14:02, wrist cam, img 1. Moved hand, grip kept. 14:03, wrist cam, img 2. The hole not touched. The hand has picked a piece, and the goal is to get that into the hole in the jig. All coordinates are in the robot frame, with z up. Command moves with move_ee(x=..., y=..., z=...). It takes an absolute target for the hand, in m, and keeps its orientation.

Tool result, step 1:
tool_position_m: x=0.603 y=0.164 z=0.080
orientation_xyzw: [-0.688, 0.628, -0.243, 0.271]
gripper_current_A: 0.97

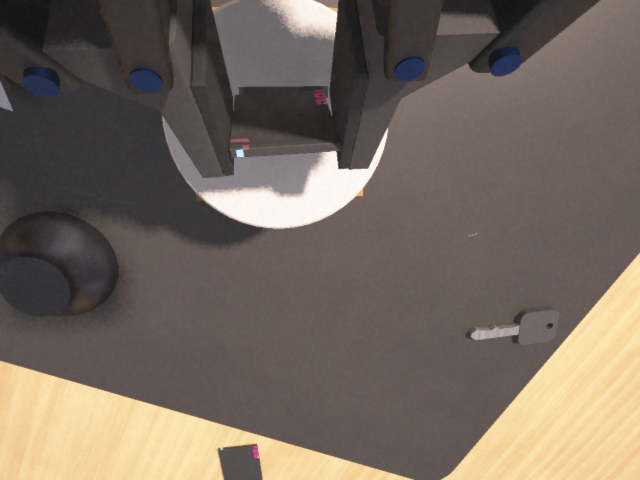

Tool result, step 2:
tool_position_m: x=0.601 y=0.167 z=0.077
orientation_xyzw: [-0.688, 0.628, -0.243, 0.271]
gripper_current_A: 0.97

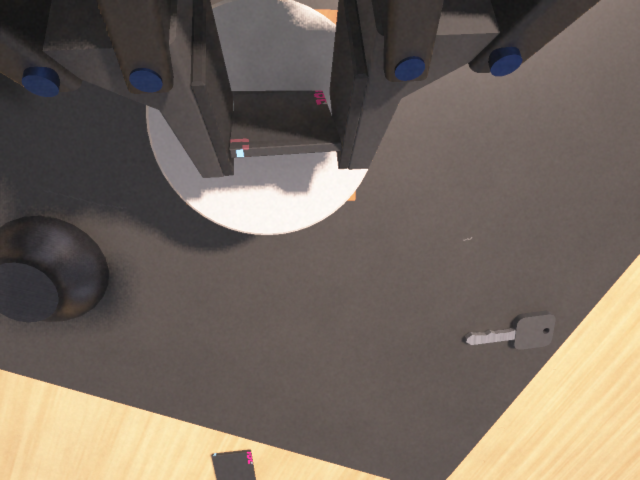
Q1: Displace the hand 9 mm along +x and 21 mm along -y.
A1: move_ee(x=0.610, y=0.146, z=0.077)
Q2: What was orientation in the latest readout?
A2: [-0.688, 0.628, -0.243, 0.271]
